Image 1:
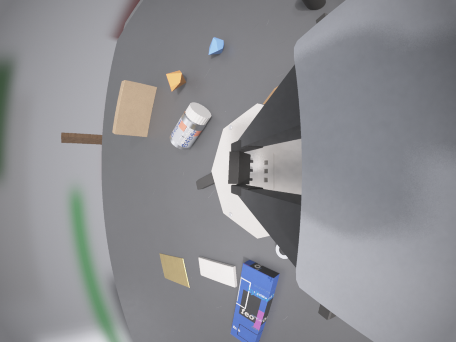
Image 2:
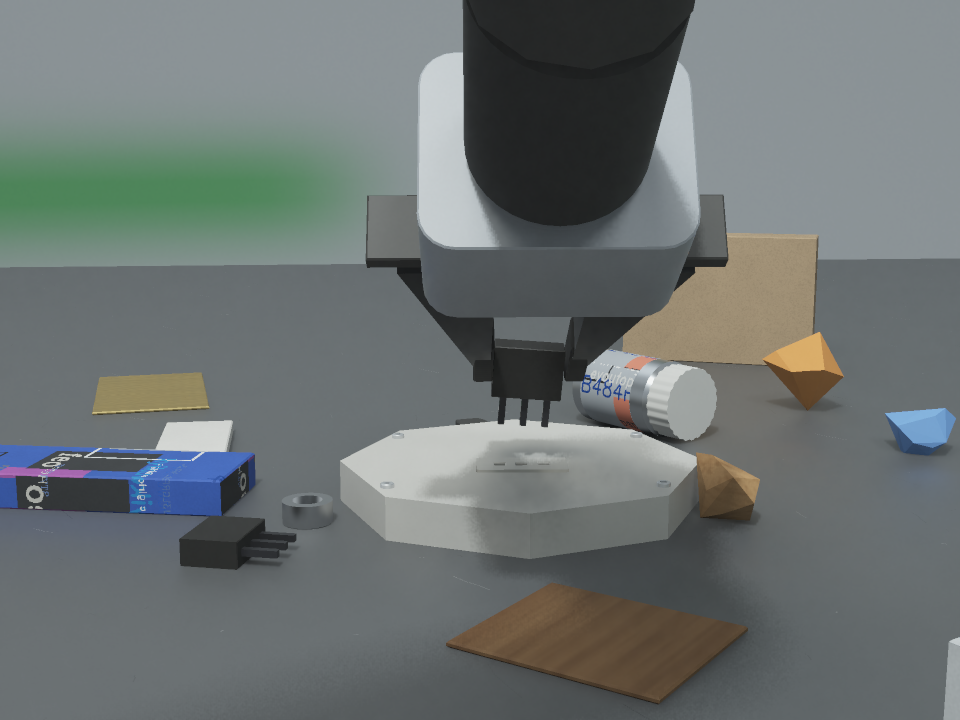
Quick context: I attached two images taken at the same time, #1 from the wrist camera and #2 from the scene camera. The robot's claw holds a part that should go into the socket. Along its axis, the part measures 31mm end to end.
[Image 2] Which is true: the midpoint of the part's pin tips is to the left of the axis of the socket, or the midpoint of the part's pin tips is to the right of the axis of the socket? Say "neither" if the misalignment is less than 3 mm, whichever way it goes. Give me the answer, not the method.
neither
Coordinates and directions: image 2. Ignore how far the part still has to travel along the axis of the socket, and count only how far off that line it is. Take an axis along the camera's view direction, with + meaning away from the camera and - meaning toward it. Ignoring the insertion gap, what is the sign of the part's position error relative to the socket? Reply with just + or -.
+
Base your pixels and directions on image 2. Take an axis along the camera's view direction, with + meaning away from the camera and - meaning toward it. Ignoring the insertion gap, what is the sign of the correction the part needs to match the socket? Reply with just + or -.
-
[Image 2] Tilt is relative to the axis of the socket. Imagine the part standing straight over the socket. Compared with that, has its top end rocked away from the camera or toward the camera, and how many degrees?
Toward the camera, 10 degrees.
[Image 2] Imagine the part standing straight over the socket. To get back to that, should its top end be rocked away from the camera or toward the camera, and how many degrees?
Away from the camera, 10 degrees.
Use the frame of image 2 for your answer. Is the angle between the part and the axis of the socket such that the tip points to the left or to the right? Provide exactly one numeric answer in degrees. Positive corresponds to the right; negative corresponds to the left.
-5
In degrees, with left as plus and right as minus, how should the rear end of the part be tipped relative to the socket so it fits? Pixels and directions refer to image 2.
+5°
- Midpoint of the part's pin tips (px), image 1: (251, 170)
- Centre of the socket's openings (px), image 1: (265, 171)
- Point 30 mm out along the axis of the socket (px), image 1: (245, 171)
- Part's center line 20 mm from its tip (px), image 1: (240, 168)
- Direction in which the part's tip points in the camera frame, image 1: [0.55, 0.07, 0.83]
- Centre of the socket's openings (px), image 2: (521, 463)
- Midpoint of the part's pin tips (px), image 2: (522, 424)
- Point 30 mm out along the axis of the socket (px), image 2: (522, 382)
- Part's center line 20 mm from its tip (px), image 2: (527, 373)
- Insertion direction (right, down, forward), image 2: [0.00, 0.98, 0.18]
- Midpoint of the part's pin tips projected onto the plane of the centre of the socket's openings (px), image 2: (522, 458)
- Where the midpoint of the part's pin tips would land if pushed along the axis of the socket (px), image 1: (259, 170)
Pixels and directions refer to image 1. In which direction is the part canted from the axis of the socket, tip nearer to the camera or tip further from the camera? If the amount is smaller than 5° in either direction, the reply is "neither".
Further
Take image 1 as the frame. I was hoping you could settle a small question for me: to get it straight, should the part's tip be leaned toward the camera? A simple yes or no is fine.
Yes
